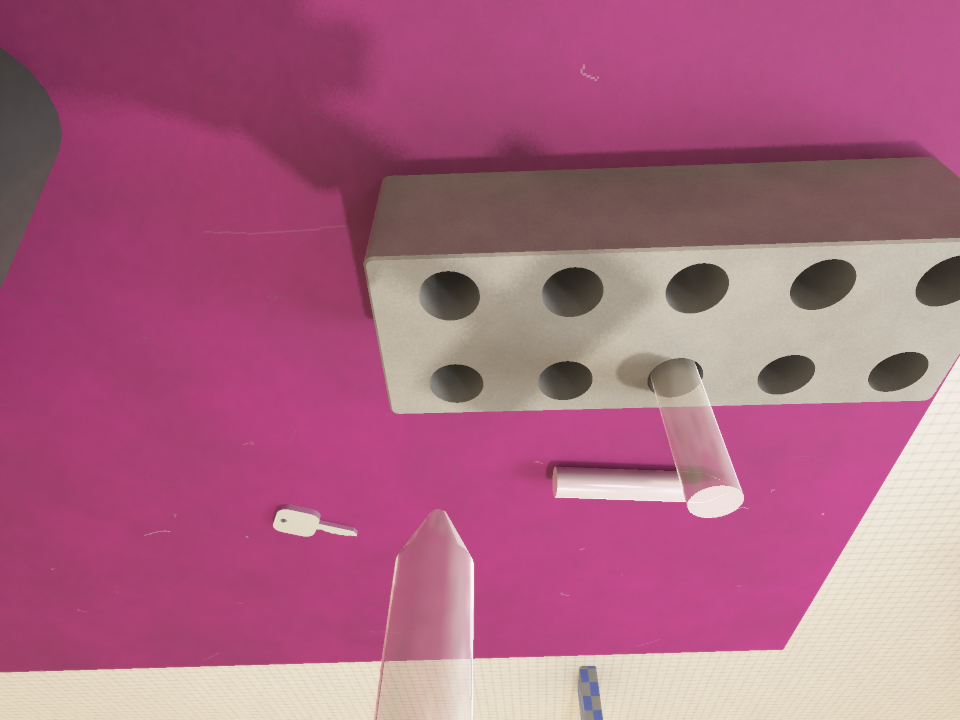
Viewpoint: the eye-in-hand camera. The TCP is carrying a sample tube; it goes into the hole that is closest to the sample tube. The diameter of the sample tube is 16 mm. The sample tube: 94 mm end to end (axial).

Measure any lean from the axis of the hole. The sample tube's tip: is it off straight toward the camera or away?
Away, by 12°.

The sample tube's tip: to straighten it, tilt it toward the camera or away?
Toward, by 12°.

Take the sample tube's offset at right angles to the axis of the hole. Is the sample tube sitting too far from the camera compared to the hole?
Yes

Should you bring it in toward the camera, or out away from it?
In toward the camera

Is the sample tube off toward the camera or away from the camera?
away from the camera
